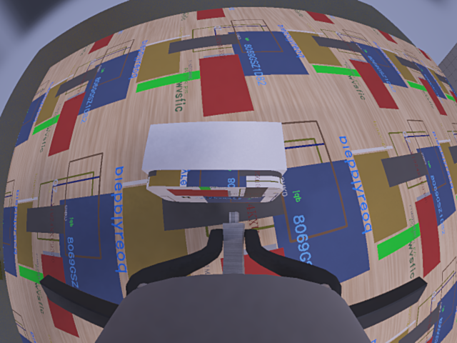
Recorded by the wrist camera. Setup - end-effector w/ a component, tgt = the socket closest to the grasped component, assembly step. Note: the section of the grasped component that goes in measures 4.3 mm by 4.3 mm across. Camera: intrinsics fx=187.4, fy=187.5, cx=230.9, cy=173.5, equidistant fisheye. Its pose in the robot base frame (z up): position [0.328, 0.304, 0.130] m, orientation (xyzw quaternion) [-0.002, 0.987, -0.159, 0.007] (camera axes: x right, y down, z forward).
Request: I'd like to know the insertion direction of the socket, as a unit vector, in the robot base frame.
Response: [0.00, -1.00, 0.00]
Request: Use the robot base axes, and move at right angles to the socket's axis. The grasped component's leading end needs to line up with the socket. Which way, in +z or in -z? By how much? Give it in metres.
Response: Hard to tell from this view: probably between 0.0050 m -z and 0.0070 m +z. A closer look or another angle would help.
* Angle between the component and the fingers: 63 degrees
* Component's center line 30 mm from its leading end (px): (233,269)
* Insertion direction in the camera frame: [0.01, -0.95, 0.31]
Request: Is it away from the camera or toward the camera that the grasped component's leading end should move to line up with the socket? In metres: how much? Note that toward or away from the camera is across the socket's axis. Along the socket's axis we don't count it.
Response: Hard to tell from this view: probably between 0.0070 m toward and 0.0060 m away. A closer look or another angle would help.
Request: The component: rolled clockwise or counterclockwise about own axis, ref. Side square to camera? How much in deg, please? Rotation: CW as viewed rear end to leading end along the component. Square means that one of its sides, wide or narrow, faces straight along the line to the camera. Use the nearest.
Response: Hard to tell from this view: probably between 25 degrees clockwise and 32 degrees counterclockwise. I'd look again from closer, or from another side.
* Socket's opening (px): (234,197)
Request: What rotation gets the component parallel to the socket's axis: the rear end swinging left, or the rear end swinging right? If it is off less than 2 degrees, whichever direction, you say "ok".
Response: ok
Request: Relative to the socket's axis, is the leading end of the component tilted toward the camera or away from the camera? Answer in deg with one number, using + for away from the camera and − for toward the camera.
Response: 0
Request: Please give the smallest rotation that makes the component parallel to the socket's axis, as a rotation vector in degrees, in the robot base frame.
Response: [0, 0, 0]
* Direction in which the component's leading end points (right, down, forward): [0.01, -0.95, 0.31]
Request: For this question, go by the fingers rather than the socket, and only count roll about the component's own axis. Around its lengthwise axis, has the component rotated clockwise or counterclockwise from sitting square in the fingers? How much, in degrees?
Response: Unclear from this view: somewhere between 0 degrees and 58 degrees counterclockwise. A closer look or another angle would help.
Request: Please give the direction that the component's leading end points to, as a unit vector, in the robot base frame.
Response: [0.00, -1.00, 0.00]
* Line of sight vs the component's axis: 83 degrees
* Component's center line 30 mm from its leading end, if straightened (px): (233,269)
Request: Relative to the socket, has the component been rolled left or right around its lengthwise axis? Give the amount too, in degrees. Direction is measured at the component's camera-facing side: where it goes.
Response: Hard to tell from this view: somewhere between 38 degrees left and 19 degrees right. I'd look again from closer, or from another side.
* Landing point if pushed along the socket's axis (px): (234,197)
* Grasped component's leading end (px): (234,212)
